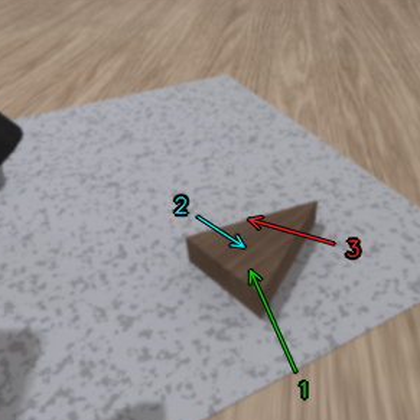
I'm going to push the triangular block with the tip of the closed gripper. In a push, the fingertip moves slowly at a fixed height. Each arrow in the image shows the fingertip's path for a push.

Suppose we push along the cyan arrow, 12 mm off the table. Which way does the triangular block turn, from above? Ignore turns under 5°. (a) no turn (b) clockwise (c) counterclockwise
c
